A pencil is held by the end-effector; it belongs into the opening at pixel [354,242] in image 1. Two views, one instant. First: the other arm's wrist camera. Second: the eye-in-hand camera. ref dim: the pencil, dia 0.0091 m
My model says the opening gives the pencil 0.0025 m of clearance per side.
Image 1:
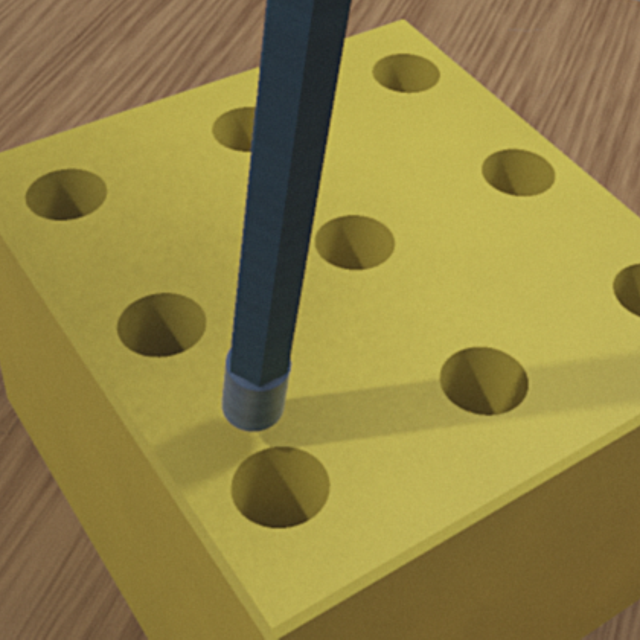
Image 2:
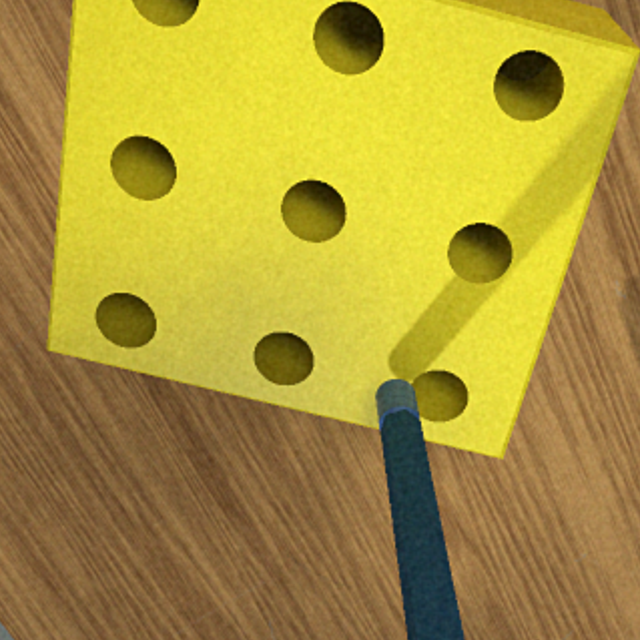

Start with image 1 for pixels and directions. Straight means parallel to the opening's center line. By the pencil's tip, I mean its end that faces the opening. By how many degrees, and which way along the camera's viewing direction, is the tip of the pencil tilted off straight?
9° away from the camera
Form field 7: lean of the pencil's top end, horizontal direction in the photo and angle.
Right, 5°
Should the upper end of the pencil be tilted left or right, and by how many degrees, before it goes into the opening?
Left, 5 degrees
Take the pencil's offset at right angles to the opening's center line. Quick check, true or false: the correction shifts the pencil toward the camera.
False
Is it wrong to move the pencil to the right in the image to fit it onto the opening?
No
